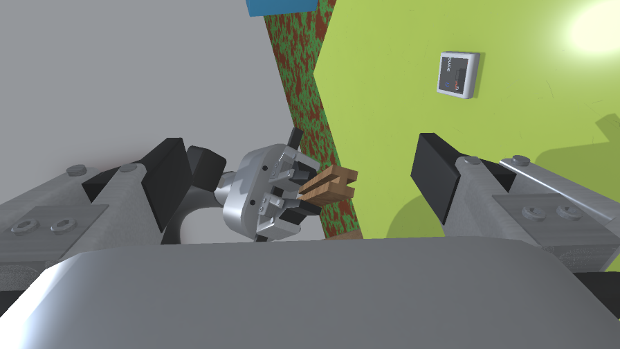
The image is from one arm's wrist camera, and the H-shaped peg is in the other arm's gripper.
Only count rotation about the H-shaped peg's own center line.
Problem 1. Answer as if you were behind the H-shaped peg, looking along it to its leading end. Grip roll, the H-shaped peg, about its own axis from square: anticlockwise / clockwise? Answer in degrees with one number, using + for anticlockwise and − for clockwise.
-4
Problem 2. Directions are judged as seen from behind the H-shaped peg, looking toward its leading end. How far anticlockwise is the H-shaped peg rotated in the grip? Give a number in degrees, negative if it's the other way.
-4
